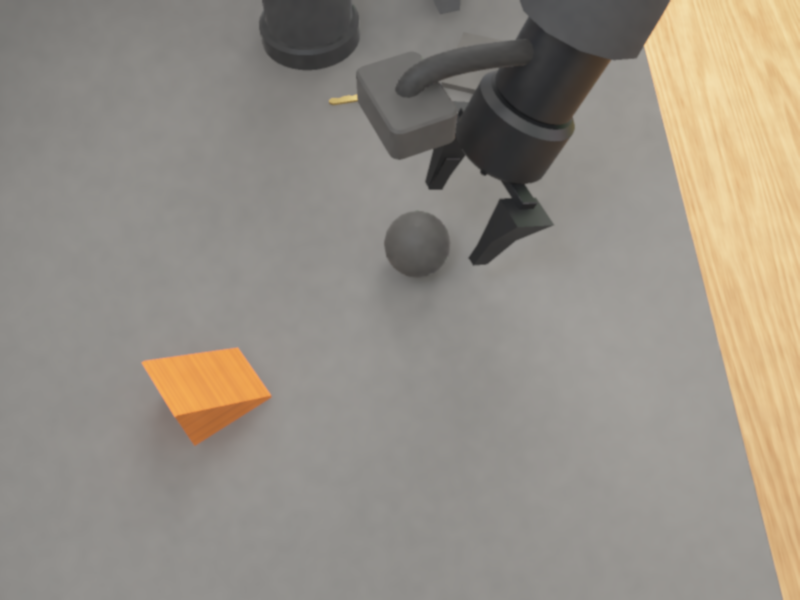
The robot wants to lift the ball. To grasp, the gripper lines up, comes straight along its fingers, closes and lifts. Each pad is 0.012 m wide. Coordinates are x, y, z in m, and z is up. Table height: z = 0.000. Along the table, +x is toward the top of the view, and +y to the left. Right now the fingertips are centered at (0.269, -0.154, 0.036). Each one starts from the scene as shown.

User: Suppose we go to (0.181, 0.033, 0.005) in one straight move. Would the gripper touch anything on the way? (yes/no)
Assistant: yes

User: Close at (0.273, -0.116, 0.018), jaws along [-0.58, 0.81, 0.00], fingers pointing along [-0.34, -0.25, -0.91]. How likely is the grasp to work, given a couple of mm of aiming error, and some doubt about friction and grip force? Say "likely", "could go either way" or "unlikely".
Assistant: could go either way

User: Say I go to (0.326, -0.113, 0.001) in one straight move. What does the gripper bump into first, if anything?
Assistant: The ball
